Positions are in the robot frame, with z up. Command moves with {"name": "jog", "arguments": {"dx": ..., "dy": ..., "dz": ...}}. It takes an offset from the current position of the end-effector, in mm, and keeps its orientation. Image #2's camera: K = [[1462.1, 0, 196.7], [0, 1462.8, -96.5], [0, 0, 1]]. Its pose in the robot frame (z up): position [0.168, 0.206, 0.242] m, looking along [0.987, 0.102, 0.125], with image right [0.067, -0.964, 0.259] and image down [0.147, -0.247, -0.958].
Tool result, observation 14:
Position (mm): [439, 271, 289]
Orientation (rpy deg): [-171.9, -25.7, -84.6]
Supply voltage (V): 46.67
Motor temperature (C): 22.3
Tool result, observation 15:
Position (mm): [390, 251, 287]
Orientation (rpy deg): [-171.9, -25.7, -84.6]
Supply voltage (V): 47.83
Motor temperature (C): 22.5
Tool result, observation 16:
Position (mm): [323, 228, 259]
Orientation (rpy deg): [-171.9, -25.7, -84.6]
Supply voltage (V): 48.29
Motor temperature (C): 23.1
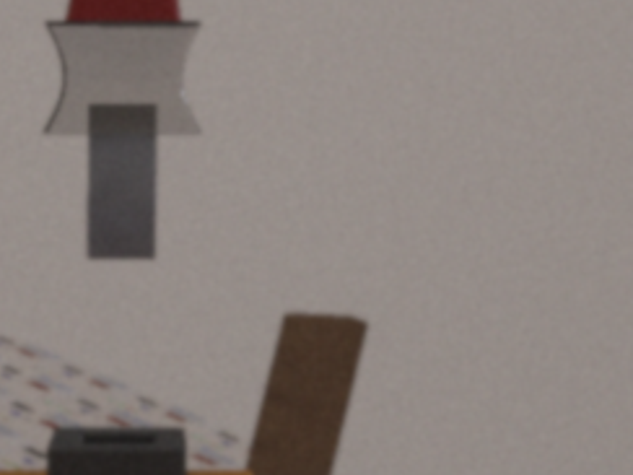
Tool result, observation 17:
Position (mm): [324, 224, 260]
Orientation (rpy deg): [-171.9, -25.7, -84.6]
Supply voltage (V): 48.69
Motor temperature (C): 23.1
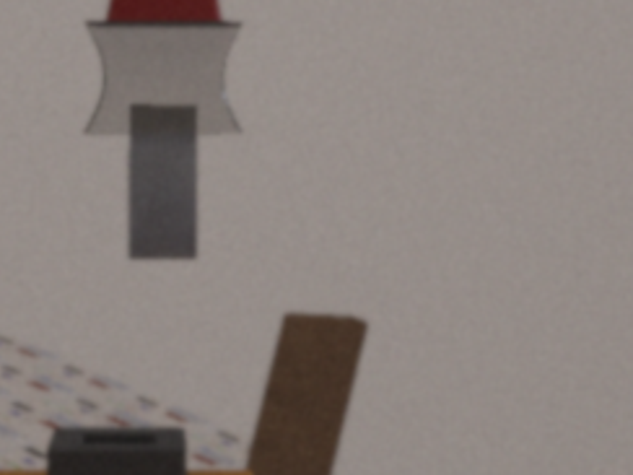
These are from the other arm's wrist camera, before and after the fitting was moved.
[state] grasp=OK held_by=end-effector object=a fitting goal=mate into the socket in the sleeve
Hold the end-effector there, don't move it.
{"name": "jog", "arguments": {"dx": 0, "dy": 0, "dz": 0}}
